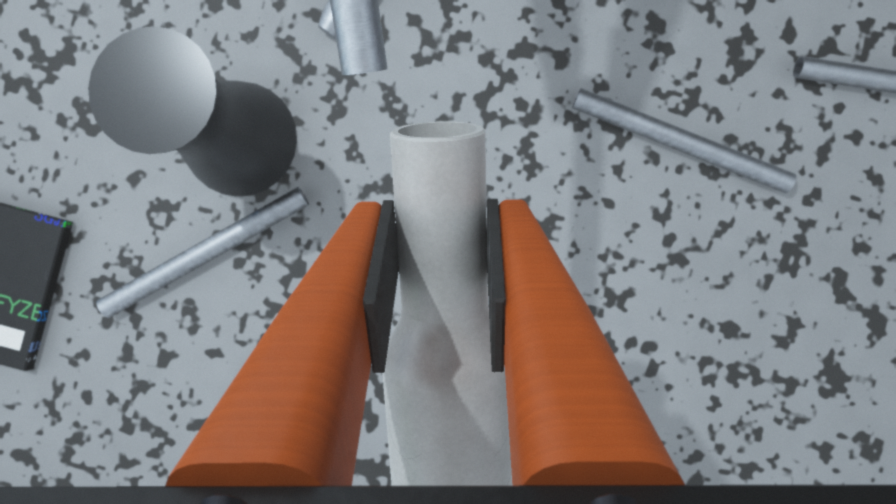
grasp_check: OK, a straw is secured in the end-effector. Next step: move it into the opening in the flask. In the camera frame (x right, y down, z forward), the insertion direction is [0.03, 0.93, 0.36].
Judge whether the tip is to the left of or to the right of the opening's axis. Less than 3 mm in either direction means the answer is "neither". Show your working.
Tip at x=364, y=71, opening at x=437, y=129
Gap along the axis ≈ 8.0 mm
Pushed straight in, it lands at x=368, y=117
Its miss has a component of 68.1 px to the left
Scale that way ≈ 5.89 px/mm
Offset = 68.1 / 5.89 = 11.6 mm
Answer: left
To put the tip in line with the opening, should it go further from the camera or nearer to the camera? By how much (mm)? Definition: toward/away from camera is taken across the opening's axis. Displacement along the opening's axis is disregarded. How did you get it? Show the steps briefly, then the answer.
Tip at x=364, y=71, opening at x=437, y=129
Gap along the axis ≈ 8.0 mm
Pushed straight in, it lands at x=368, y=117
Its miss has a component of 14.8 px further from the camera
Scale that way ≈ 1.03 px/mm
Offset = 14.8 / 1.03 = 14.4 mm
Answer: nearer, 14.4 mm
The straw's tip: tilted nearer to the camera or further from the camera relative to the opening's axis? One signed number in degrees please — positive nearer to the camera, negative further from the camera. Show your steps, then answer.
If it were straight, the straw would be seen about 84° from end-on
It's seen about 87° from end-on
Its rear end leans 87 - 84 = 3° further from the camera, so its tip points nearer to the camera
Answer: 3
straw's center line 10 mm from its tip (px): x=355, y=11
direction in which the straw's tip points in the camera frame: [0.11, 0.94, 0.32]
